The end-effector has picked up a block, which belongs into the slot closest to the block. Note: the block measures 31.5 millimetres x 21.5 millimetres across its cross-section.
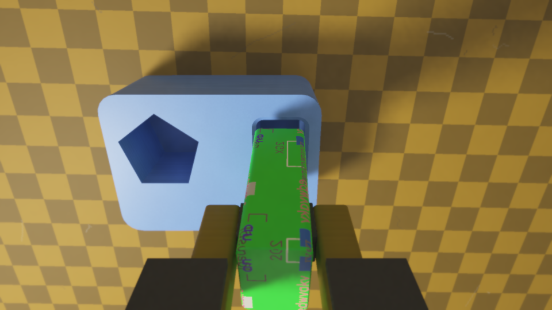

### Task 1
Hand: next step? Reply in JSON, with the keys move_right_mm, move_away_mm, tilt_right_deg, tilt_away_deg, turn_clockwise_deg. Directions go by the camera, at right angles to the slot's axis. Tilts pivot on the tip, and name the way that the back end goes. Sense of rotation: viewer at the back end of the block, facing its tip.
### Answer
{"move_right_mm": 0.5, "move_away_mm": 0.9, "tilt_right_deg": 2, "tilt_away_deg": -11, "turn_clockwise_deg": 0}
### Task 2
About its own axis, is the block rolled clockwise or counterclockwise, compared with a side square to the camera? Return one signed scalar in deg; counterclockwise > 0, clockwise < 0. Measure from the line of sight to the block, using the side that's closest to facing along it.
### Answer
2
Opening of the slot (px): (280, 153)
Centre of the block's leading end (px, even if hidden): (279, 157)
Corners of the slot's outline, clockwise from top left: (255, 121), (305, 121), (303, 183), (257, 183)
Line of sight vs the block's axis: 36°
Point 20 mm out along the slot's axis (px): (280, 173)
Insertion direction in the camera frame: [0.00, -0.42, 0.91]
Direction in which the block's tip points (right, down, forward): [0.03, -0.58, 0.81]
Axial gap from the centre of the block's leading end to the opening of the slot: 6.2 mm
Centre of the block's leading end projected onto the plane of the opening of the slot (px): (279, 152)
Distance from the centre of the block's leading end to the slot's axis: 1.0 mm
